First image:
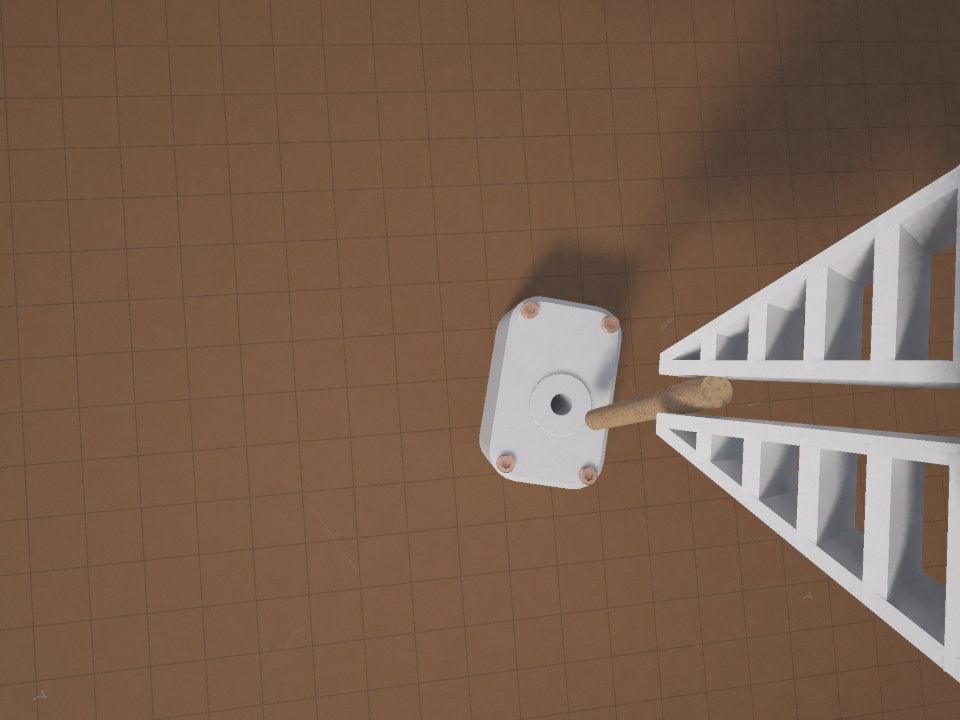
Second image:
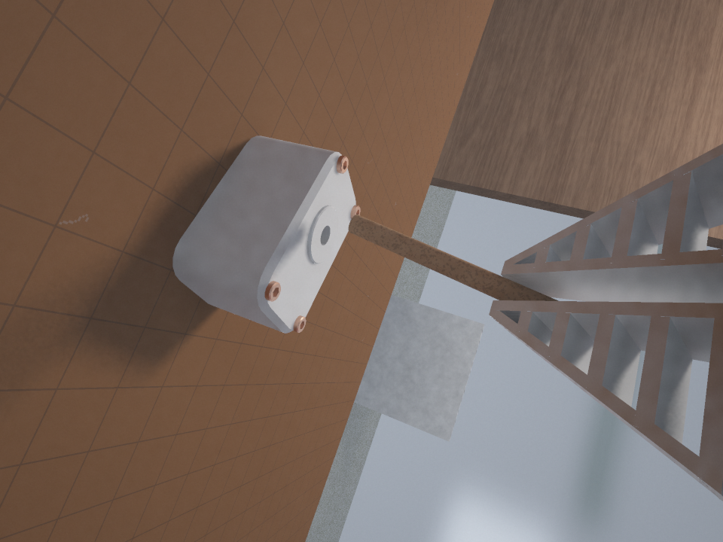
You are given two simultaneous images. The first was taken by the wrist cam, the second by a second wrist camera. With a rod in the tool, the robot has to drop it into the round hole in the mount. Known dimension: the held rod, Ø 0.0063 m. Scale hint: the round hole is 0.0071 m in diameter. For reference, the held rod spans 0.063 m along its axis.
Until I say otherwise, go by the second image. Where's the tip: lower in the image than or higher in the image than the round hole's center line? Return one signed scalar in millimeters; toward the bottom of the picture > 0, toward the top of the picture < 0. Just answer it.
-6.3

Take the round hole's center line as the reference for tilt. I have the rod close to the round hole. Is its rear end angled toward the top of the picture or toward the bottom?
Bottom

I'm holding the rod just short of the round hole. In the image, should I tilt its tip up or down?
Down

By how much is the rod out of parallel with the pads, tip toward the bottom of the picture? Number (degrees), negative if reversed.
-9

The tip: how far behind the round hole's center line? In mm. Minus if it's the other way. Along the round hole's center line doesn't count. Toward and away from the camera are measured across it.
-5.6

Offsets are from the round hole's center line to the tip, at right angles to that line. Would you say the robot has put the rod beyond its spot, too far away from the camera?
No

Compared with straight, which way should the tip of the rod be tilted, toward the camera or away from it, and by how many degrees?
Toward the camera, 5°
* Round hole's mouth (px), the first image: (561, 404)
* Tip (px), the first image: (594, 419)
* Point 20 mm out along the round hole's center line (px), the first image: (579, 408)
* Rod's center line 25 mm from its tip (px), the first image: (629, 411)
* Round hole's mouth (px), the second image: (325, 235)
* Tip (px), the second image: (353, 223)
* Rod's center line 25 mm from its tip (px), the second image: (423, 254)
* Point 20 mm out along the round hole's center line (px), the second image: (379, 250)
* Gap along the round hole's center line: 11.0 mm
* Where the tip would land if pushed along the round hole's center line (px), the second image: (323, 215)
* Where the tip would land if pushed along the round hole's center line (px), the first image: (583, 417)
